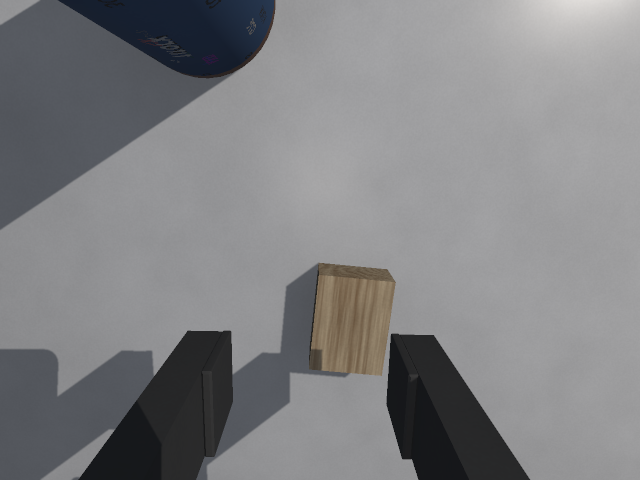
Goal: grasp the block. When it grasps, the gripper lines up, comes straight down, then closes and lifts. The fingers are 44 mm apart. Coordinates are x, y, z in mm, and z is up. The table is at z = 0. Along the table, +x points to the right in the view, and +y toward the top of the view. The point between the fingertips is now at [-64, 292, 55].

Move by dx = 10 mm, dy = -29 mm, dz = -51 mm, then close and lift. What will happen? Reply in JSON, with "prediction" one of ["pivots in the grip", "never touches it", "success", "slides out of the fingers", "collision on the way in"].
{"prediction": "success"}
